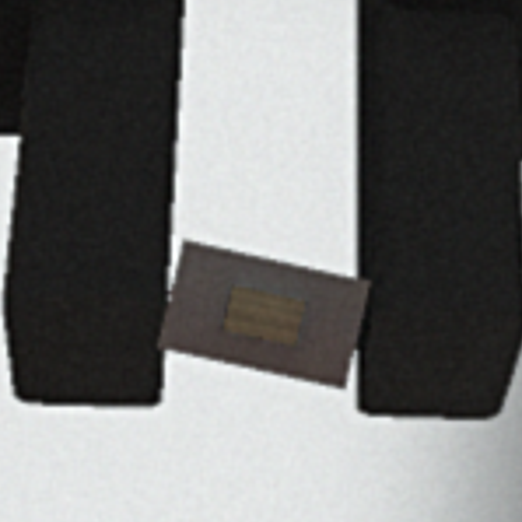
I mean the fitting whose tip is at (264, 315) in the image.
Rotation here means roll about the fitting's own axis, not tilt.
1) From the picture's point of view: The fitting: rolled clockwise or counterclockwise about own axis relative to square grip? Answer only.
Clockwise
